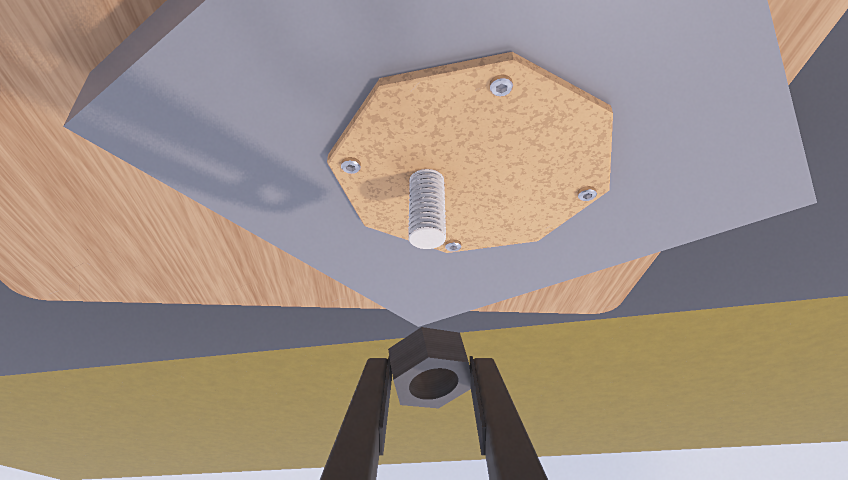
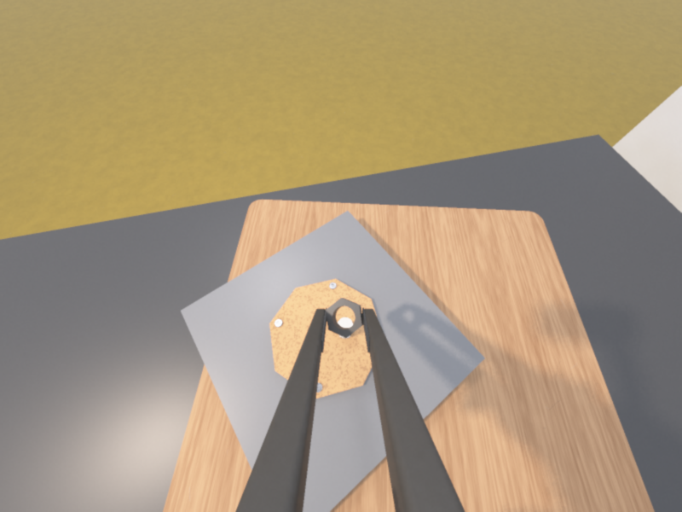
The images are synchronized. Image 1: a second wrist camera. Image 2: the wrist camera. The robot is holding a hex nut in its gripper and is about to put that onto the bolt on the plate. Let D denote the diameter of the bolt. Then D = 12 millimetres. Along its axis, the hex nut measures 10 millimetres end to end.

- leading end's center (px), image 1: (426, 352)
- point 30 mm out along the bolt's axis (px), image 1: (427, 328)

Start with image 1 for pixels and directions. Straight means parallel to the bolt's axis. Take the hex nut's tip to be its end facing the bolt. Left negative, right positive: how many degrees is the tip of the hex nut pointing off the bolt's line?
-10.4°

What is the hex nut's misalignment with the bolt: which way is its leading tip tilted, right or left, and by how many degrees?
Left, 10.4 degrees
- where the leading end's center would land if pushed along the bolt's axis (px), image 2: (345, 329)

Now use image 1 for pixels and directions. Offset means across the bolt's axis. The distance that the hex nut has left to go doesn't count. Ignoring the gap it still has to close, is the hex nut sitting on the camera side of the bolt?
Yes

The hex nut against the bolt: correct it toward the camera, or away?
away
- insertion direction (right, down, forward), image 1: [0.00, -0.83, 0.55]
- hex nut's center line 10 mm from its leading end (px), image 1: (433, 383)
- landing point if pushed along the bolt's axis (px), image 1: (426, 233)
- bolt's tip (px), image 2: (345, 325)
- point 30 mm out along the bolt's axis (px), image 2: (345, 314)

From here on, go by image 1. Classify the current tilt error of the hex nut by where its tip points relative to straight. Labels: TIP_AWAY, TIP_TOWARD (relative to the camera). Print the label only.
TIP_AWAY

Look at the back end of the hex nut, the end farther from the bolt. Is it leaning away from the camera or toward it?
Toward it
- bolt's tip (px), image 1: (427, 239)
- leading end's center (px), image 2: (346, 316)
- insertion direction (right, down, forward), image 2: [0.00, 0.46, 0.89]
